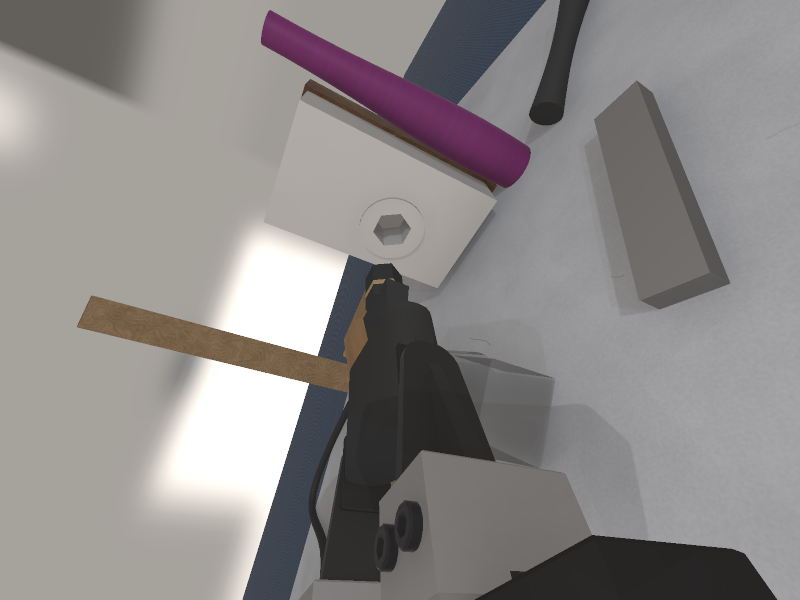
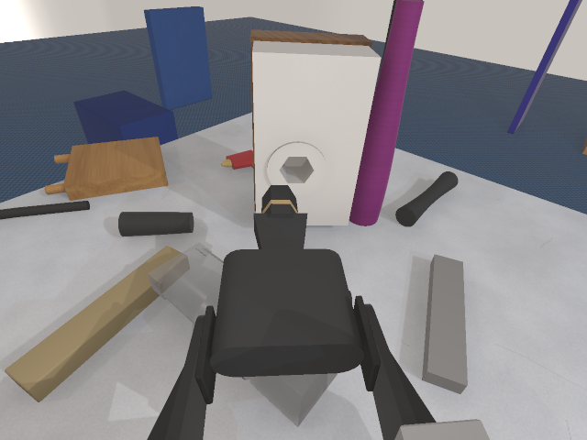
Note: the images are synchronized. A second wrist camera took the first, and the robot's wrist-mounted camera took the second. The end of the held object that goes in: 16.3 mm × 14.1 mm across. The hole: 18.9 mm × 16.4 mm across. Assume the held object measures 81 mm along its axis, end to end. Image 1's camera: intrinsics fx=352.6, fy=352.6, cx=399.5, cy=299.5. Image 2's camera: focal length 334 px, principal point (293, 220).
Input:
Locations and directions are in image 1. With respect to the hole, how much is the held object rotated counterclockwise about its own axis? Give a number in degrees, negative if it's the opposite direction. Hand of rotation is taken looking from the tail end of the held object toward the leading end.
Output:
0
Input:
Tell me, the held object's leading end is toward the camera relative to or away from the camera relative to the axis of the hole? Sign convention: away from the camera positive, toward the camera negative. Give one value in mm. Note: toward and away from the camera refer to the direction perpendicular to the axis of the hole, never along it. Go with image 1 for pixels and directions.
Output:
8.6
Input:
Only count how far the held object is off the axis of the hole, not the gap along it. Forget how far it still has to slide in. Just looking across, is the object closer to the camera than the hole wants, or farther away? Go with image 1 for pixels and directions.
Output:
farther away
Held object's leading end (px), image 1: (383, 276)
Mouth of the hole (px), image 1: (392, 230)
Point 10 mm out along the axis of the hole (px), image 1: (393, 240)
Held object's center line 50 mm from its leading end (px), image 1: (389, 360)
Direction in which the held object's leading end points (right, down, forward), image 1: [-0.07, -0.62, 0.78]
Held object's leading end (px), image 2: (279, 197)
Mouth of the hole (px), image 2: (296, 170)
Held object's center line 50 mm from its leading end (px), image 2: (283, 277)
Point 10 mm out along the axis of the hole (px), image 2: (298, 180)
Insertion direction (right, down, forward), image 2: [-0.07, -0.62, 0.78]
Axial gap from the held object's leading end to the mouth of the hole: 26.8 mm
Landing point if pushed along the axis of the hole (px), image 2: (277, 168)
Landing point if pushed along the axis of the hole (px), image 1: (381, 246)
